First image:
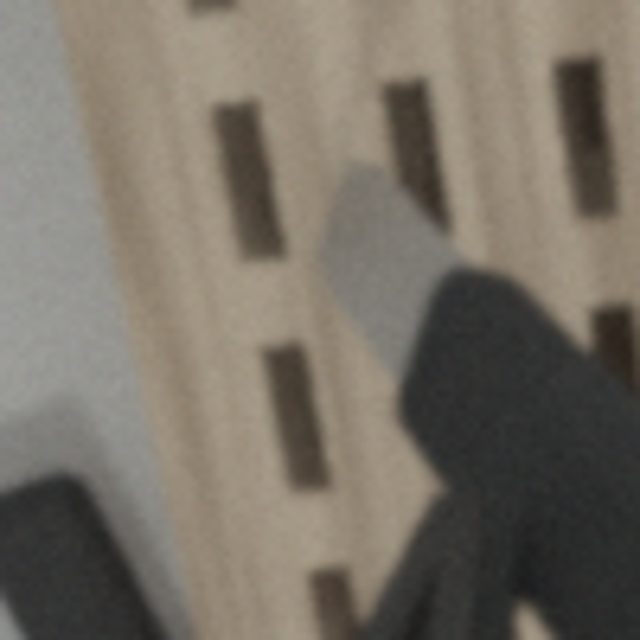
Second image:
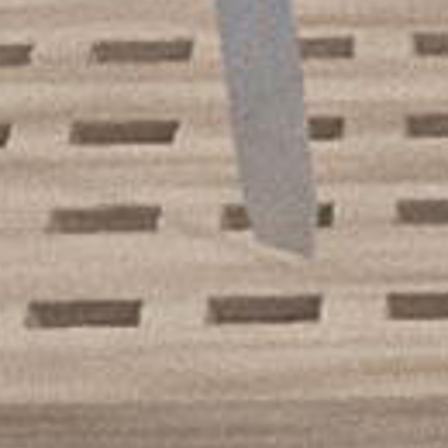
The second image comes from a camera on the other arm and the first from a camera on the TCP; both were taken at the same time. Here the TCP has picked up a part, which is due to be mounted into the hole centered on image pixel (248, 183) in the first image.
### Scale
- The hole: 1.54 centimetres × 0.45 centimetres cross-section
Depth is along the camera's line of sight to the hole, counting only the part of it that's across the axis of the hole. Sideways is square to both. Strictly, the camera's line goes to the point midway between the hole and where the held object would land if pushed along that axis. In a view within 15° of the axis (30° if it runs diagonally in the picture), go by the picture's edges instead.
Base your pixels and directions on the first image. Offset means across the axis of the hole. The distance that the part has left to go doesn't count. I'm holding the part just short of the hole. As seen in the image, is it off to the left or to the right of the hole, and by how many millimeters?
To the right, 7.9 mm

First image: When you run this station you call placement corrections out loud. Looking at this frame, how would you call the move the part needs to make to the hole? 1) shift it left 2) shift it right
1

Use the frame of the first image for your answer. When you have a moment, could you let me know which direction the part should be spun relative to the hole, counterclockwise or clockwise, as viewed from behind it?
Counterclockwise

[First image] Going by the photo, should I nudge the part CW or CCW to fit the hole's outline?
Nudge it 28.9° CCW.

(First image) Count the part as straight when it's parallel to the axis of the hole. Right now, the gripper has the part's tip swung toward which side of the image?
Left

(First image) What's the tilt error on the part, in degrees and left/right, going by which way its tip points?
17.1° left

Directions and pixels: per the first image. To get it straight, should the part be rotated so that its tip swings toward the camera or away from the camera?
Toward the camera

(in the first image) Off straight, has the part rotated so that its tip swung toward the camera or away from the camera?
Away from the camera

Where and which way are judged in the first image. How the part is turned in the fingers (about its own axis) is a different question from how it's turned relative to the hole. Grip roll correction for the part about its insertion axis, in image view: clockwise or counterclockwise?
counterclockwise
